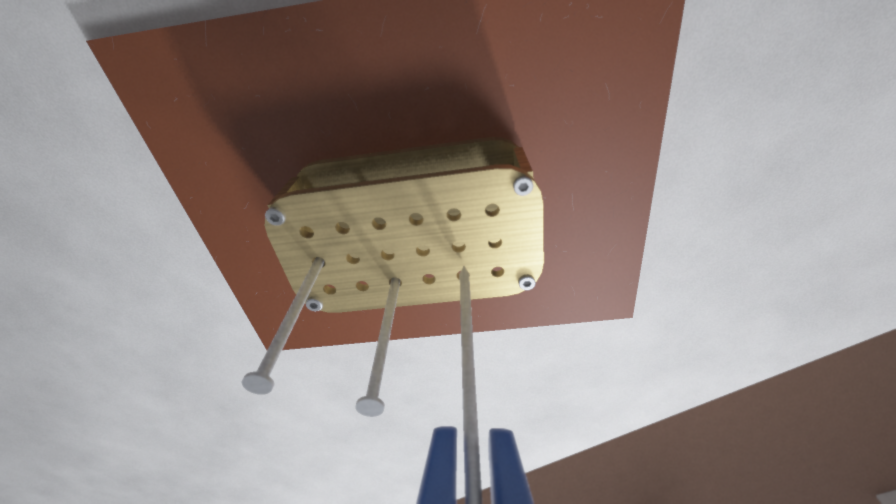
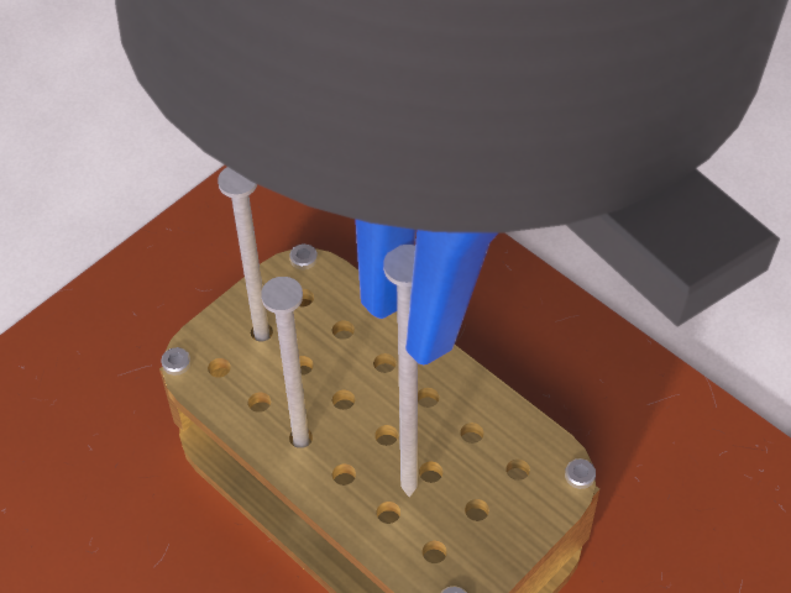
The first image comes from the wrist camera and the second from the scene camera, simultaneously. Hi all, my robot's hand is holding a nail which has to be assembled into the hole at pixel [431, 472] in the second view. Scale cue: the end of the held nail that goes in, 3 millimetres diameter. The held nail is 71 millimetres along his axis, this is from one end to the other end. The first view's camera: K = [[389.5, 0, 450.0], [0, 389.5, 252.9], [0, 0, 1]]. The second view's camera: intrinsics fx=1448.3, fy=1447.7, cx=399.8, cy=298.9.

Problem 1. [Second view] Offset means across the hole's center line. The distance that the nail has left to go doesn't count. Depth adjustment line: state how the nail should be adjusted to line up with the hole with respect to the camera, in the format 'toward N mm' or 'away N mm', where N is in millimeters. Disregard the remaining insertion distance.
away 5 mm

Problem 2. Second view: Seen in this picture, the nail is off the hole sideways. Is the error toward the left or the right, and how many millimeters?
Toward the left, 4 mm
